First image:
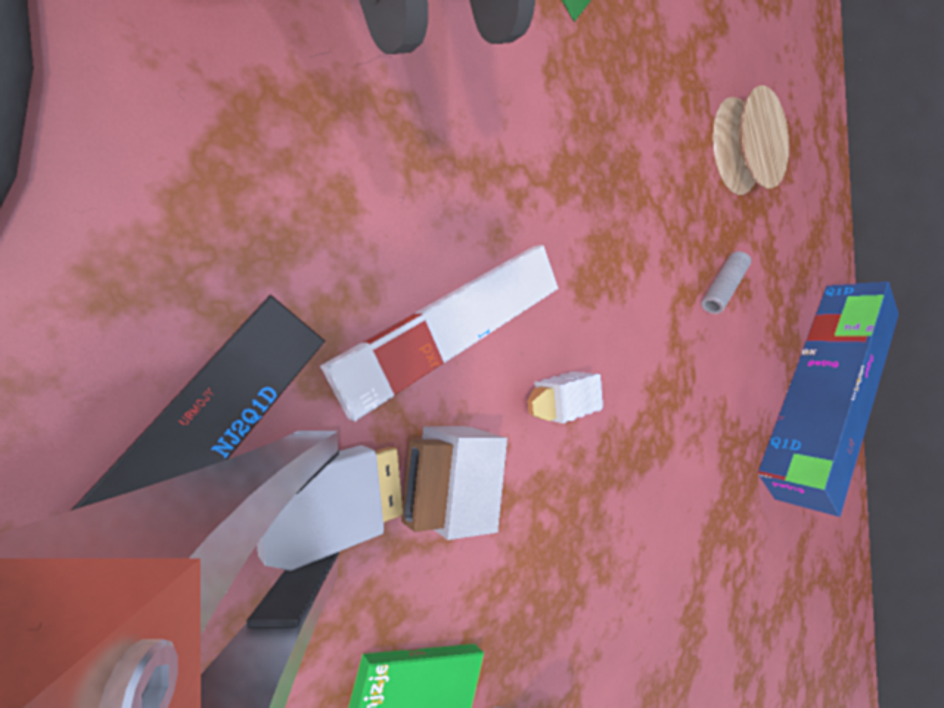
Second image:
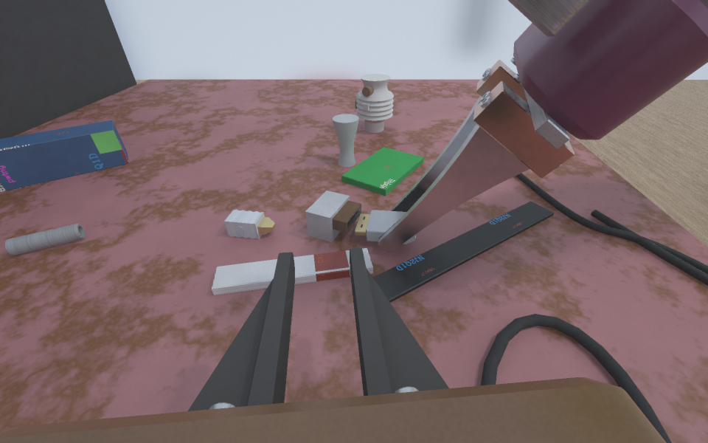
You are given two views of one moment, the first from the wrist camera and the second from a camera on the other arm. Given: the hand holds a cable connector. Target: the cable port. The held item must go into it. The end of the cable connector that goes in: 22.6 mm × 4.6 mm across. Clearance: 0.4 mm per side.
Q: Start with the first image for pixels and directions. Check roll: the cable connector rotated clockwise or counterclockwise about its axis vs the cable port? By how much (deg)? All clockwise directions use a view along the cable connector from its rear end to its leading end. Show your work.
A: Across its leading end, its midline runs from (393, 446) to (400, 513)
Matched to the cable port, that would run from (394, 446) to (399, 513)
So it's rolled about 1° counterclockwise
Answer: counterclockwise, 1°

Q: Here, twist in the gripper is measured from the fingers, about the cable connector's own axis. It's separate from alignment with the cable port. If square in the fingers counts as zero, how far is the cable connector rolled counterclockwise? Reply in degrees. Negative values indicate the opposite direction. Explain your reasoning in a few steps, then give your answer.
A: Across its leading end, its midline runs from (393, 446) to (400, 513)
Square in the fingers, that would run from (393, 446) to (400, 513)
So it's rolled about 0°
Answer: 0

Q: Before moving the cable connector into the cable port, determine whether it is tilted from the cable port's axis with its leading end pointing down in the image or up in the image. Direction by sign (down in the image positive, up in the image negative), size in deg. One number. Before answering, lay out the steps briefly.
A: Leading end at (396, 480)
30 mm back along its center line: (306, 510)
If it were straight, that would be at (305, 486)
The difference has a component of 24.4 px down in the image
At about 3.61 px/mm, that's 24.4 / 3.61 = 6.8 mm
Its rear end leans asin(6.8 / 30) = 13° that way, so its leading end points up in the image
Answer: -13

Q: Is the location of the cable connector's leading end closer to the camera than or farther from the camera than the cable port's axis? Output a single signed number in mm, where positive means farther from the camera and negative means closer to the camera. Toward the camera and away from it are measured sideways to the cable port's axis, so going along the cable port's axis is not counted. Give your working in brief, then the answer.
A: The first image: leading end at (396, 480), cable port at (411, 484)
The second image: leading end at (357, 224), cable port at (354, 217)
Let g be the gap along the axis, d the offset away from the first image's camera, and s the offset downward in the first image
s ≈ -1.5 mm
In the first image it looks 4.9 mm out along the axis: 0.87 g + 0.49 d = 4.9
In the second image it looks 3.9 mm across the axis (down is positive): 0.57 d - 0.82 s = 3.9
Solving: g = 3.0 mm, d = 4.7 mm
Answer: 4.7
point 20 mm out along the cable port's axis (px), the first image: (353, 488)
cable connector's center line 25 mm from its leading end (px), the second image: (390, 226)
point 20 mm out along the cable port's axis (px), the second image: (379, 224)
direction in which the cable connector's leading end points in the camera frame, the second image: [-0.98, -0.07, 0.21]
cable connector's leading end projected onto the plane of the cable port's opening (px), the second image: (354, 223)
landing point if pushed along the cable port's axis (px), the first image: (404, 480)

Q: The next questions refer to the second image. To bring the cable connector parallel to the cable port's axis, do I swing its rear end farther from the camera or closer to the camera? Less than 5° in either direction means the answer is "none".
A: closer

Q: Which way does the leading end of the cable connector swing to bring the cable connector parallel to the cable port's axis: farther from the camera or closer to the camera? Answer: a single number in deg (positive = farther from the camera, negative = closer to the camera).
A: 8
